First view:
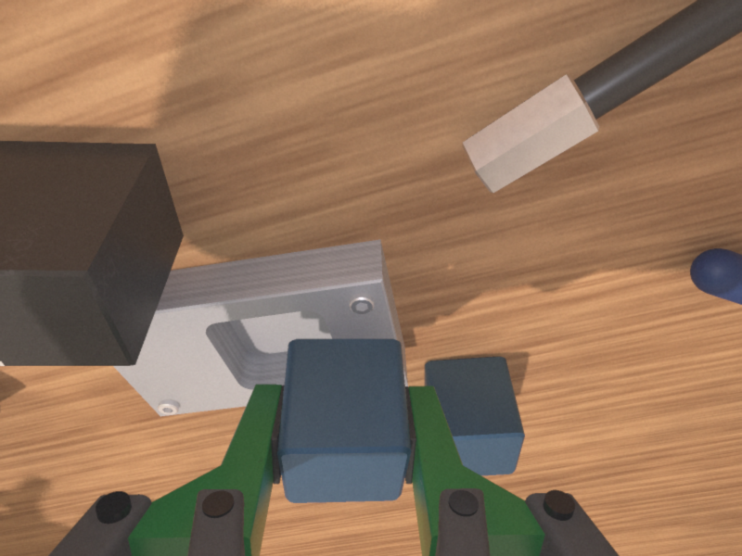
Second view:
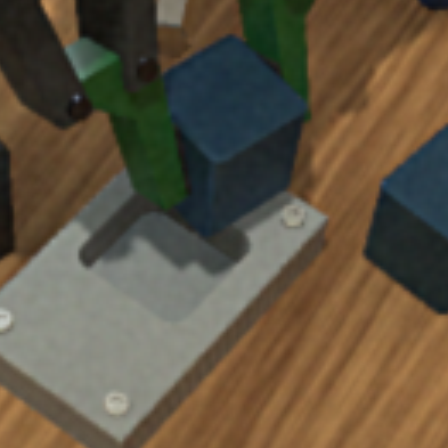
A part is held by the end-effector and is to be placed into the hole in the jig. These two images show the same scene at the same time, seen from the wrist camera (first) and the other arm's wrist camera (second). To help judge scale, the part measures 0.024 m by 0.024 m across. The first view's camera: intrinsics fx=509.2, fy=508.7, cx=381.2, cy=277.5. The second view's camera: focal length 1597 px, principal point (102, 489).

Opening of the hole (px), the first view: (278, 353)
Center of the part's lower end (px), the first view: (344, 368)
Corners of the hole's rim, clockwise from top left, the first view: (199, 325), (320, 308), (347, 378), (243, 391)
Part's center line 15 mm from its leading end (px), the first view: (344, 429)
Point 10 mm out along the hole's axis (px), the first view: (273, 389)
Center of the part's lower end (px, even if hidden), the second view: (213, 176)
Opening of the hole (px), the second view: (164, 249)
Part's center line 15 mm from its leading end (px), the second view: (220, 129)
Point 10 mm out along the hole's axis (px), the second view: (167, 220)
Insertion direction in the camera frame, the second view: [-0.01, 0.45, 0.89]
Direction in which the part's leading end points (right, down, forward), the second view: [-0.03, 0.45, 0.89]
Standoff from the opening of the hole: 7 mm
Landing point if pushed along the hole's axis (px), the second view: (210, 198)
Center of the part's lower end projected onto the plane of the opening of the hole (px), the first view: (345, 343)
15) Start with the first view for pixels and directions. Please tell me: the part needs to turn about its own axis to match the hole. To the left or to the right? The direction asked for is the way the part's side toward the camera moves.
Left
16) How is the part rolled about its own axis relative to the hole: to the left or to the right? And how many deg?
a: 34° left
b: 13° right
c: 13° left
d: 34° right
b
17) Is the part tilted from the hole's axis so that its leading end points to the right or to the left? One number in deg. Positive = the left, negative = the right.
1
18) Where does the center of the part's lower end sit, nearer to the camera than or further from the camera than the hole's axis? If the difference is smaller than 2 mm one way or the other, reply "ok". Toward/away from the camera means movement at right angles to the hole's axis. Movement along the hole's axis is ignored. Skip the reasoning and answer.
Nearer
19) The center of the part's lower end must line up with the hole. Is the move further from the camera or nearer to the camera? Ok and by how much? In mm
6 mm further
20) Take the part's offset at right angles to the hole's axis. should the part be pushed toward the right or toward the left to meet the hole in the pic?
toward the left
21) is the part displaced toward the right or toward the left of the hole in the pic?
toward the right
